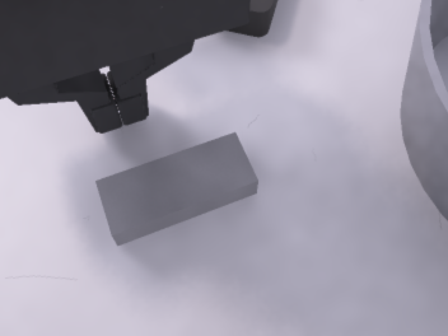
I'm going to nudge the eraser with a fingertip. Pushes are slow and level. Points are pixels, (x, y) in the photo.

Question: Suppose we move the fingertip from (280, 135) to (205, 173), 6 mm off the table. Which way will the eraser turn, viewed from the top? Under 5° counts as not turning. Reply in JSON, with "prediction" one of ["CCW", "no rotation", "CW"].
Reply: {"prediction": "no rotation"}
